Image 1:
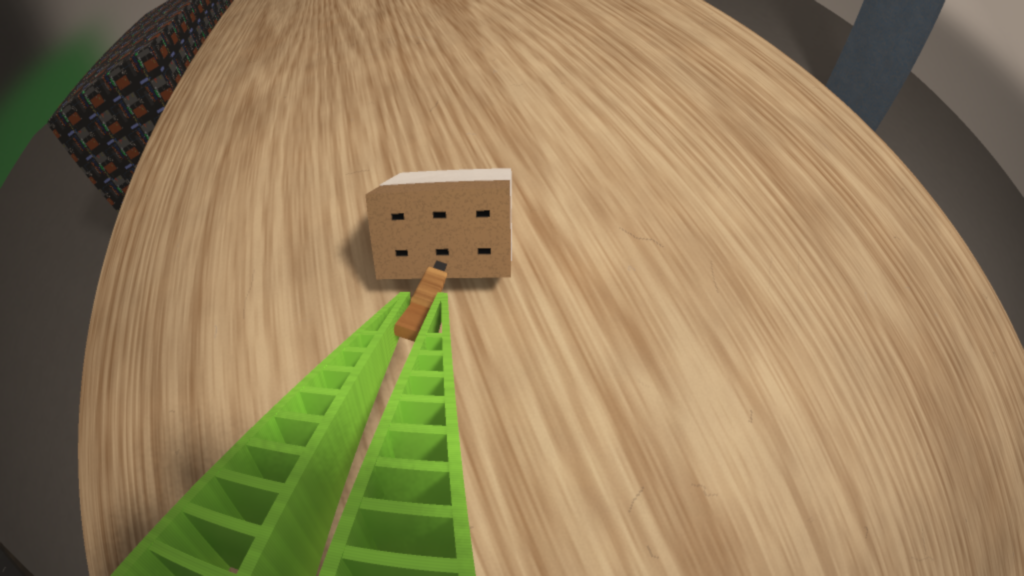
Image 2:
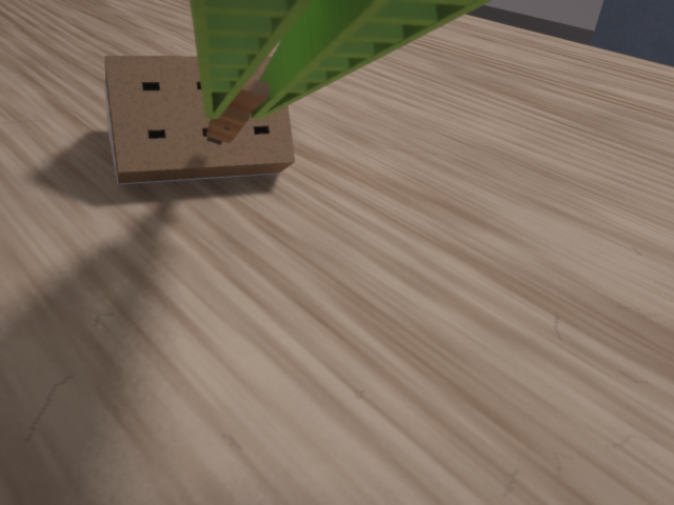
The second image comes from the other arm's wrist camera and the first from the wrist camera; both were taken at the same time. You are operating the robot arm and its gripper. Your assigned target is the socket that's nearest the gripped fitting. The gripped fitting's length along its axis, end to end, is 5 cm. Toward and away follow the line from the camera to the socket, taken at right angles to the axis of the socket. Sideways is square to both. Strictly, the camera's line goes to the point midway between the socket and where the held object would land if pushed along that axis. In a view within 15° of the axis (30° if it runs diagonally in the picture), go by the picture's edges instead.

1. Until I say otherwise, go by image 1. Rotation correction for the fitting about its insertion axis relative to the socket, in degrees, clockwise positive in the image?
-21
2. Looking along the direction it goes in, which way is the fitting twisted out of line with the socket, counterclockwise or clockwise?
It's twisted 21° clockwise out of line.
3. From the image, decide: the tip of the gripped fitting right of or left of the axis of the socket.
Right
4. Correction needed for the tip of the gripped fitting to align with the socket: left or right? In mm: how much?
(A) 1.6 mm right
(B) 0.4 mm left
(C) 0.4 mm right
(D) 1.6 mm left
D
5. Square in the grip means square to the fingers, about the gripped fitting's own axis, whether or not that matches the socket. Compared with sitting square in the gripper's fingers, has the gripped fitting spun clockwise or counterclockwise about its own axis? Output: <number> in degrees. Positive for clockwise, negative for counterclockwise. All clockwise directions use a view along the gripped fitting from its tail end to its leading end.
20
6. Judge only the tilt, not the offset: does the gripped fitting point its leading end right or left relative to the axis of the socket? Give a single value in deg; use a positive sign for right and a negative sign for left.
0
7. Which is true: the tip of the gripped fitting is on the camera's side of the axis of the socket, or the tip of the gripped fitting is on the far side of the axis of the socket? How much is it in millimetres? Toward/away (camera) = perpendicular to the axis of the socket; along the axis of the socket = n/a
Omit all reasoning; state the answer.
Far side, 2.9 mm
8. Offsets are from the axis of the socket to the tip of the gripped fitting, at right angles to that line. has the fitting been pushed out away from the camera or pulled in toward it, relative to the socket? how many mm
pushed out away from the camera, 2.9 mm
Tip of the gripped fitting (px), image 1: (441, 264)
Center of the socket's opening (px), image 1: (442, 252)
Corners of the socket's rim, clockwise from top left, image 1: (436, 249), (448, 249), (448, 254), (436, 255)
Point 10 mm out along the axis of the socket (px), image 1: (437, 261)
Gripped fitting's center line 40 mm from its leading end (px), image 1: (417, 316)
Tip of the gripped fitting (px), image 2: (214, 140)
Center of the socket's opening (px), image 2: (210, 132)
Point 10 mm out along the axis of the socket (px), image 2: (216, 123)
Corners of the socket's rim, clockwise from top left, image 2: (202, 128), (217, 128), (218, 135), (203, 136)
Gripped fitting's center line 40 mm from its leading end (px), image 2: (241, 98)
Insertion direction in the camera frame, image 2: [-0.35, 0.06, 0.93]
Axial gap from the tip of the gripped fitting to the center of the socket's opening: 3.8 mm
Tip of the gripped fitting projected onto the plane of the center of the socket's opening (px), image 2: (212, 143)
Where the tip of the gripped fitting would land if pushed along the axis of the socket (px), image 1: (442, 260)
